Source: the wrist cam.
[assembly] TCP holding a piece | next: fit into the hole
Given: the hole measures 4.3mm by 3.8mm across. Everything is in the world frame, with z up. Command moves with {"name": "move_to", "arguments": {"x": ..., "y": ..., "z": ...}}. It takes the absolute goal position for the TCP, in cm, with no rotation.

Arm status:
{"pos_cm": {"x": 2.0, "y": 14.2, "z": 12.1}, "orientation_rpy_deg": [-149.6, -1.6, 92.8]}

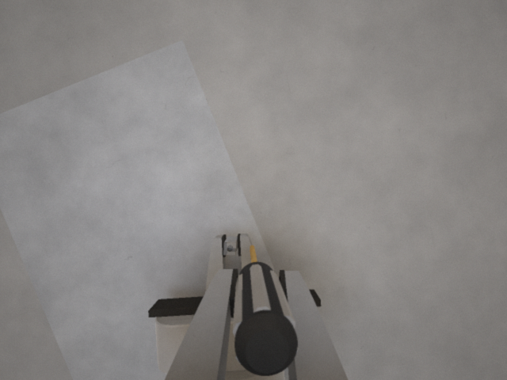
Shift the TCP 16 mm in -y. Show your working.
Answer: Now at {"x": 2.0, "y": 14.2, "z": 12.1}
Move by {"x": 0.0, "y": -1.6, "z": 0.0}
x: 2.0 + 0.0 = 2.0
y: 14.2 - 1.6 = 12.6
z: 12.1 + 0.0 = 12.1
Final answer: {"name": "move_to", "arguments": {"x": 2.0, "y": 12.6, "z": 12.1}}
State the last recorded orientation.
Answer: [-149.6, -1.6, 92.8]
